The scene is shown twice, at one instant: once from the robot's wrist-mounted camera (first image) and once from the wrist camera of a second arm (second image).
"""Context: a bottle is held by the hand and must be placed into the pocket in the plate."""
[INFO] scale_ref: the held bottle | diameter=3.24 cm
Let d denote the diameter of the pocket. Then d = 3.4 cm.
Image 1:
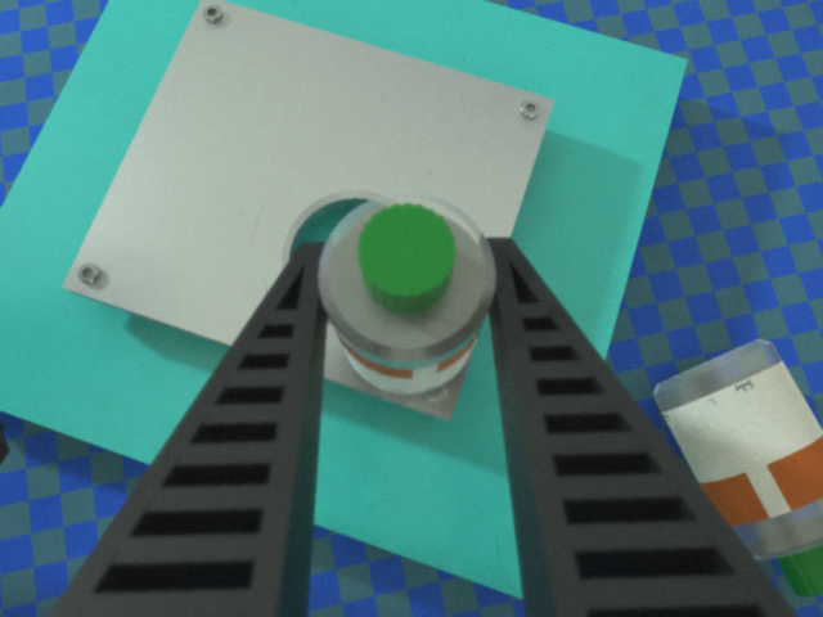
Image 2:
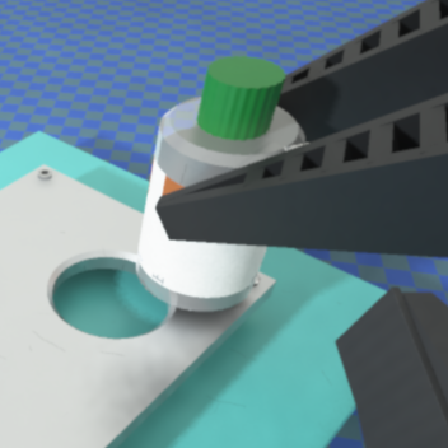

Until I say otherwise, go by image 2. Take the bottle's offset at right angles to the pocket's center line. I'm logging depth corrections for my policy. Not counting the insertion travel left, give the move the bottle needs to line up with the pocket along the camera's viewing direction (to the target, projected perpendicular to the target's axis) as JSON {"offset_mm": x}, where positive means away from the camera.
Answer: {"offset_mm": -10.4}

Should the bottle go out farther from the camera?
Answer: No

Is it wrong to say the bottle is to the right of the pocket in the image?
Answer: No

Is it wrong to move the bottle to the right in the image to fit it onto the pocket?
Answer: Yes

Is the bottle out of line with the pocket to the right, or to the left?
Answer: right
